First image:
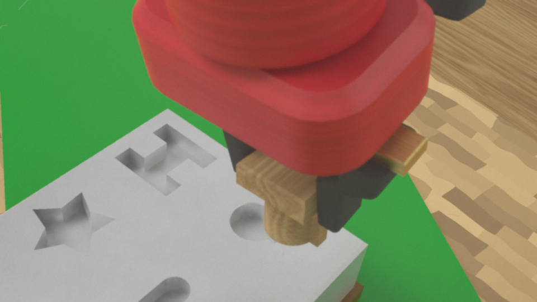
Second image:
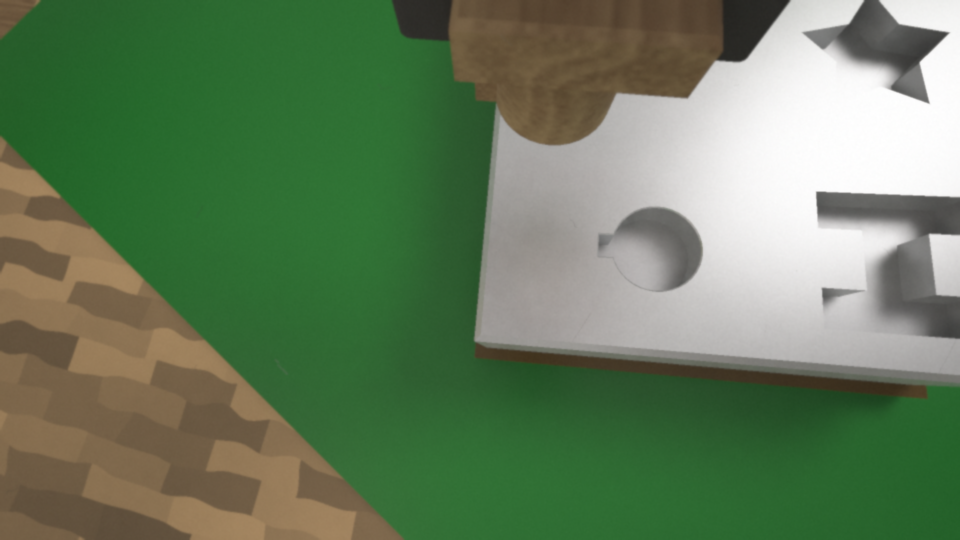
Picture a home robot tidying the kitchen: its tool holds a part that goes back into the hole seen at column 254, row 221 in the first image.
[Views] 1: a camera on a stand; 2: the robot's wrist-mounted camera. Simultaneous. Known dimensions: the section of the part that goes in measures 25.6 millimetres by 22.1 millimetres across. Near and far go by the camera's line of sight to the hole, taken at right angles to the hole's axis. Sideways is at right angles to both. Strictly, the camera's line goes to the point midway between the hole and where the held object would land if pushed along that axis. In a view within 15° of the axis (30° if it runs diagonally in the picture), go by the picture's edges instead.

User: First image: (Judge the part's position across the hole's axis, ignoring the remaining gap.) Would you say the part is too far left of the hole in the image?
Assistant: No
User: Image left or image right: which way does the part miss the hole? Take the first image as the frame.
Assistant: Image right
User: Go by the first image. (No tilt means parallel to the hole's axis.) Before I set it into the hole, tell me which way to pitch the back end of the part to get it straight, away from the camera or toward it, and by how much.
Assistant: Toward the camera by 2°
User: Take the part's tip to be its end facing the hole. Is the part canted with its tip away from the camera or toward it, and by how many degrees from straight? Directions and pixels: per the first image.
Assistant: Tip toward the camera, 2°
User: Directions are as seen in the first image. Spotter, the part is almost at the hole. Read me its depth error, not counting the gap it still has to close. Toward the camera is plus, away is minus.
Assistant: +31 mm
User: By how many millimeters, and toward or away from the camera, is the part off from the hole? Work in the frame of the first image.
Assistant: 31 mm toward the camera.
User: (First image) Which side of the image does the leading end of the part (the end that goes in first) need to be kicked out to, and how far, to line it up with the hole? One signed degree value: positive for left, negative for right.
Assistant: 5°
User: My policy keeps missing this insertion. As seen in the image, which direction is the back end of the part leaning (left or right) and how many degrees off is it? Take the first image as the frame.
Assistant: Left, 5 degrees
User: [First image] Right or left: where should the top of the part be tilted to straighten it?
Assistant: right
